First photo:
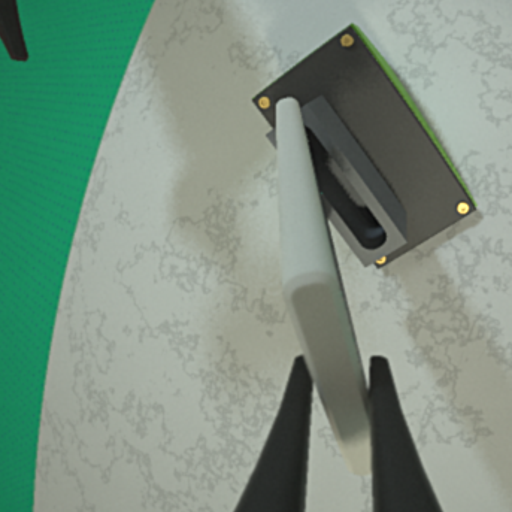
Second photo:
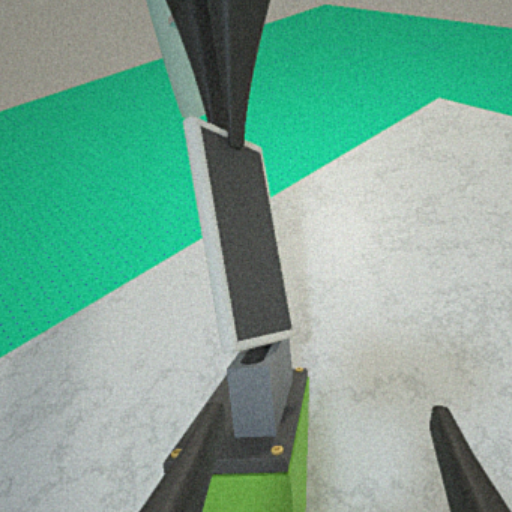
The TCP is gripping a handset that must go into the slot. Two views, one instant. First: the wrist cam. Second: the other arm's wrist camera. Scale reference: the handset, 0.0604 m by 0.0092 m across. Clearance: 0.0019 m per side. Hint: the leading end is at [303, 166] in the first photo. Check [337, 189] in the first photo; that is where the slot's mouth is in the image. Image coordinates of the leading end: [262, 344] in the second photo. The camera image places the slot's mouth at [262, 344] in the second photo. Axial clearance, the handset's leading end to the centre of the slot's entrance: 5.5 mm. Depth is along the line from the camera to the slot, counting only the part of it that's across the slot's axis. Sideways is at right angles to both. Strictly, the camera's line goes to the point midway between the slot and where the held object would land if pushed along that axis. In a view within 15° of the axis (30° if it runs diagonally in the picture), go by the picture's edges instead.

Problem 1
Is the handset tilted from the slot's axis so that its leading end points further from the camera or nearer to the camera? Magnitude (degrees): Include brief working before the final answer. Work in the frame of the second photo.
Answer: If it were straight, the handset would be seen about 72° from end-on
It's seen about 87° from end-on
Its back end leans 87 - 72 = 15° further from the camera, so its leading end points nearer to the camera
So: nearer, 15°
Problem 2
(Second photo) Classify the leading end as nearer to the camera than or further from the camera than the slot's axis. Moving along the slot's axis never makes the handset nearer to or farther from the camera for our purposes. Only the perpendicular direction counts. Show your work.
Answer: The second photo: leading end at [262, 344], slot at [262, 344]
The first photo: leading end at [303, 166], slot at [337, 189]
Let g be the gap along the axis, d the offset away from the second photo's camera, and s the offset to the right in the second photo
s ≈ 0.4 mm
In the second photo it looks -0.2 mm out along the axis: 0.95 g + 0.31 d = -0.2
In the first photo it looks -16.7 mm across the axis (right is positive): 0.96 d - 0.29 s = -16.7
Solving: g = 5.4 mm, d = -17.3 mm
So: nearer
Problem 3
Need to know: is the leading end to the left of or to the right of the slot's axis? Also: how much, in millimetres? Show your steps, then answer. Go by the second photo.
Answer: Leading end at [262, 344], slot at [262, 344]
Gap along the axis ≈ 5.5 mm
Pushed straight in, it lands at [263, 353]
Its miss has a component of 0.8 px to the right
Scale that way ≈ 1.71 px/mm
Offset = 0.8 / 1.71 = 0.5 mm
So: right, 0.5 mm
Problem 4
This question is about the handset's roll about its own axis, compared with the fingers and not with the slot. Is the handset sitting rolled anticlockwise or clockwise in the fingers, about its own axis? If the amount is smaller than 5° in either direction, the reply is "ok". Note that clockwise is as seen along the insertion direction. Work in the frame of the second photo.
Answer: anticlockwise
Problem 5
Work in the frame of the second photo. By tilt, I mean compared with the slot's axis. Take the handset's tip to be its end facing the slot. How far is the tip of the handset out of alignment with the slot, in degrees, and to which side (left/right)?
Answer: 4 degrees, right
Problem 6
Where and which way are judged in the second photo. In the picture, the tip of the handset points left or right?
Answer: right
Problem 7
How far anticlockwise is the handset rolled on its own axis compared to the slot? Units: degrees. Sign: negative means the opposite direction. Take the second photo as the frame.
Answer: -24
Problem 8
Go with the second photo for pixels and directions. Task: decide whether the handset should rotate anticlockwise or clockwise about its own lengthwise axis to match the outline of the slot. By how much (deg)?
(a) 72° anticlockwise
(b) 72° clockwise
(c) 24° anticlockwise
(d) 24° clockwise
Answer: c
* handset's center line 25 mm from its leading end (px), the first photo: [307, 191]
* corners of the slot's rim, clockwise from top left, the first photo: [280, 137], [304, 120], [391, 239], [367, 254]
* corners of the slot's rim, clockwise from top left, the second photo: [262, 329], [280, 328], [261, 363], [238, 364]
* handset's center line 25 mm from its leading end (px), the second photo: [255, 301]
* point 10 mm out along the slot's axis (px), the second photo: [260, 328]
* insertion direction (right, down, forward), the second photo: [0.07, 0.98, 0.19]
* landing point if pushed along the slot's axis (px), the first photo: [305, 163]
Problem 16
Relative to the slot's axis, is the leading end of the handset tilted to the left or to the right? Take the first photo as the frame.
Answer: left
